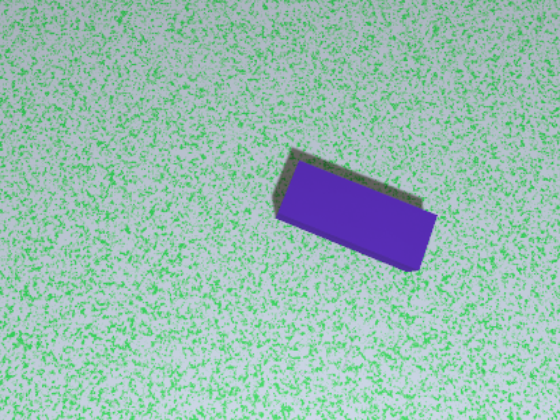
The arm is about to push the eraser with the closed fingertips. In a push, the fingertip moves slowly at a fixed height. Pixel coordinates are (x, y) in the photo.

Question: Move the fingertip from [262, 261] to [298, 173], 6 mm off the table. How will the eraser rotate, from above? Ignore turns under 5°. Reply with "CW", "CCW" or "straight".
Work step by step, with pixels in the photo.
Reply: In the photo, it goes mostly up.
The center of mass is at [353, 216].
The push's line passes left of the center of mass.
Pushing up, left of the center of mass, turns it clockwise.
Answer: CW
